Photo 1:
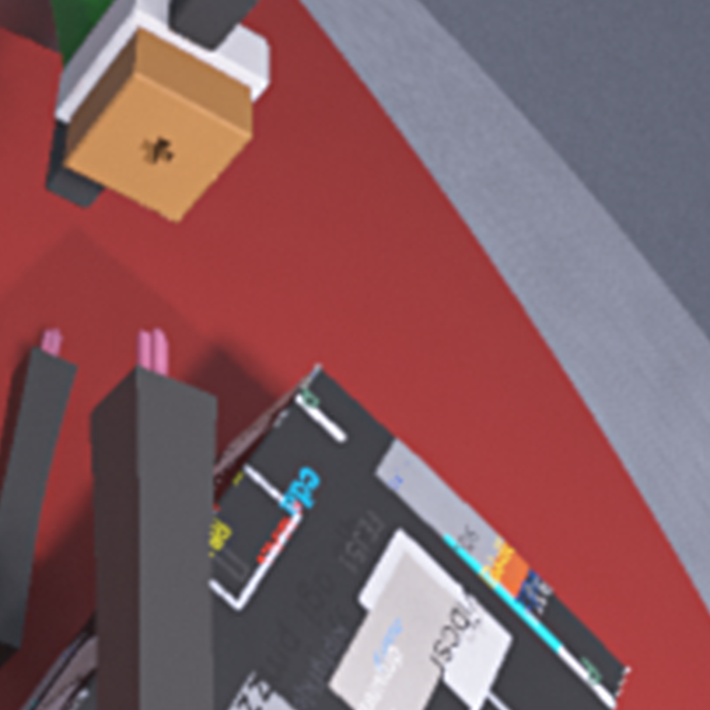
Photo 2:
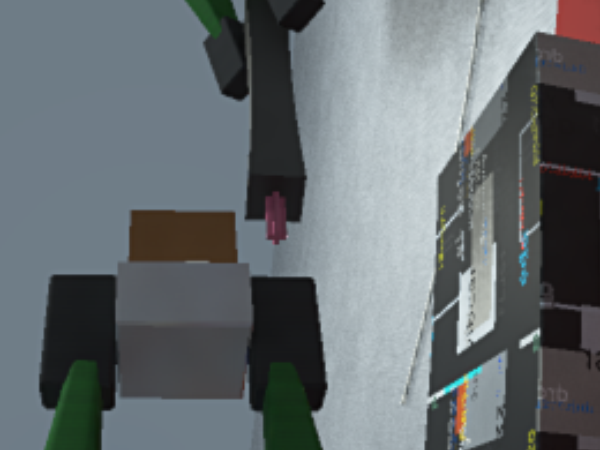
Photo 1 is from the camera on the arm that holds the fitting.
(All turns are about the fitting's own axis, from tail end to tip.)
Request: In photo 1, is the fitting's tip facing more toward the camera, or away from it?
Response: away

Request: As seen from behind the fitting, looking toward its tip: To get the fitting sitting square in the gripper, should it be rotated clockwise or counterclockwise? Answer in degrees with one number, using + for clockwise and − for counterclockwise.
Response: -32

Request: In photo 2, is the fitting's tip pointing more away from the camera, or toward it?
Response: toward

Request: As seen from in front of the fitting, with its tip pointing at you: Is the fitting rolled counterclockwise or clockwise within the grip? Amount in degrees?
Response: counterclockwise, 32°

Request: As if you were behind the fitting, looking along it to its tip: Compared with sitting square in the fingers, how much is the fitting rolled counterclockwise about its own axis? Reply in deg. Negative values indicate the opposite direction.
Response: -32

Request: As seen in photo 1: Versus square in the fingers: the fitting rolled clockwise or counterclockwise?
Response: clockwise
